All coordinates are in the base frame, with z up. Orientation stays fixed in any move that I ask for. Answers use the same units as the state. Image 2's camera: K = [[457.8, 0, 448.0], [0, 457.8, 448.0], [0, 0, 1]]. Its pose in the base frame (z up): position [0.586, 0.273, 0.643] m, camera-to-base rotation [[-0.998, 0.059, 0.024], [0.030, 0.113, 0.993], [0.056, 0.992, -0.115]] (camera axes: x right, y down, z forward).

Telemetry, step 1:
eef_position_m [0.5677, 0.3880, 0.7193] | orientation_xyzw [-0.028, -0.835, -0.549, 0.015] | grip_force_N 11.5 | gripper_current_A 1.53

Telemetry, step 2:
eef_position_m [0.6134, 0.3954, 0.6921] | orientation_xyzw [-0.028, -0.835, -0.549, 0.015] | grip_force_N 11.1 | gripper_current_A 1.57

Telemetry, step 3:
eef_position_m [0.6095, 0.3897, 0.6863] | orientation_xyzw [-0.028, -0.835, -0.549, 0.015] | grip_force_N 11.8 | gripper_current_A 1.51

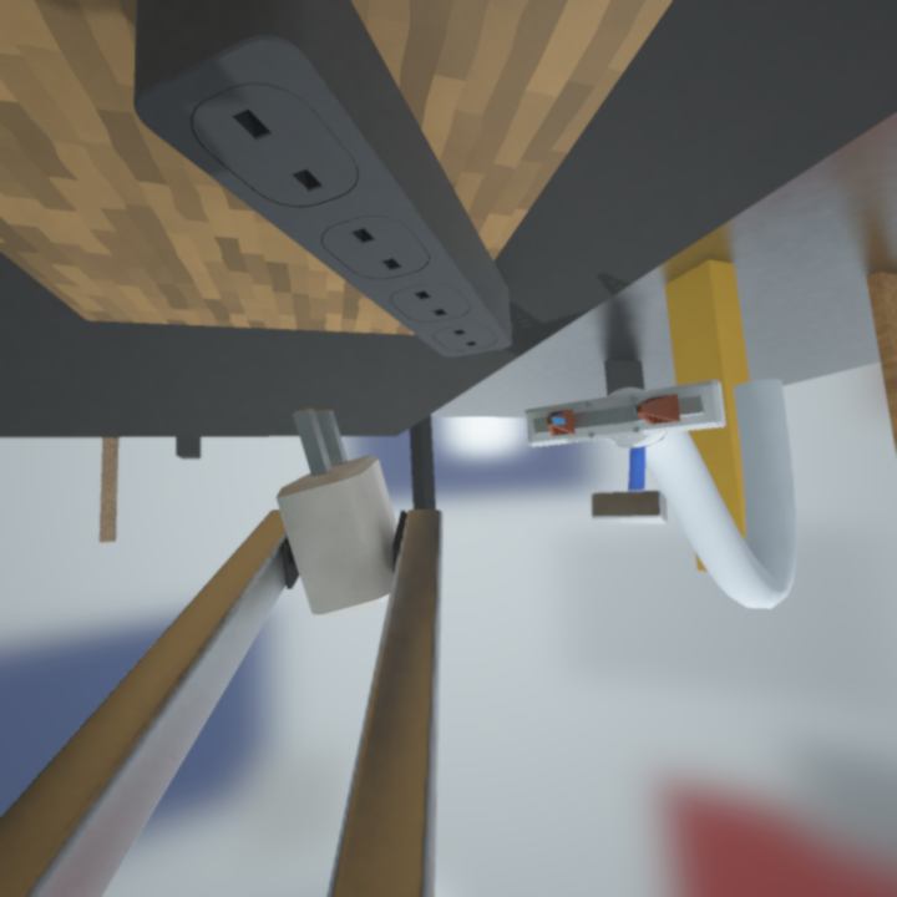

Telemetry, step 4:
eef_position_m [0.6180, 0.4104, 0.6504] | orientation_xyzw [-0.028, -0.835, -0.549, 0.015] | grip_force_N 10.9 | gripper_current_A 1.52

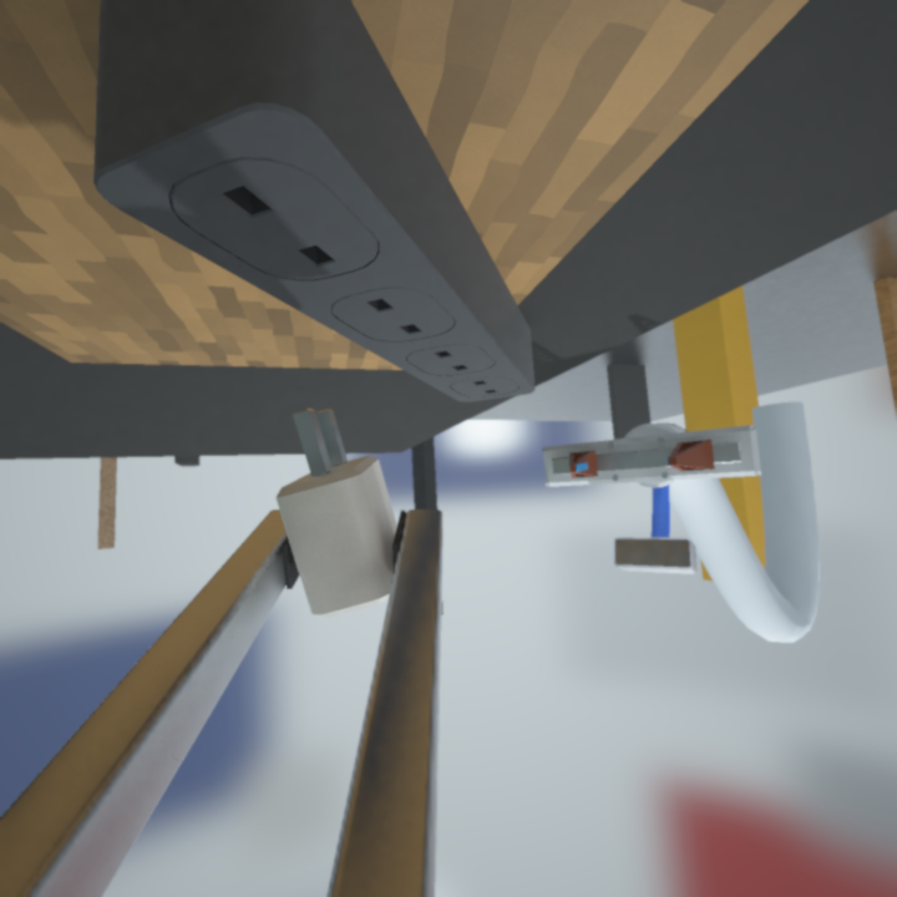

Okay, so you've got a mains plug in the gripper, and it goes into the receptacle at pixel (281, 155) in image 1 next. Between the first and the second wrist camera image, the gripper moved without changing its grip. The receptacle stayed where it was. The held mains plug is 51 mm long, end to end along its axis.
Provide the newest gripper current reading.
1.52 A
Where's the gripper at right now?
[0.6180, 0.4104, 0.6504]
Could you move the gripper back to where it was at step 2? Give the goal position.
[0.6134, 0.3954, 0.6921]
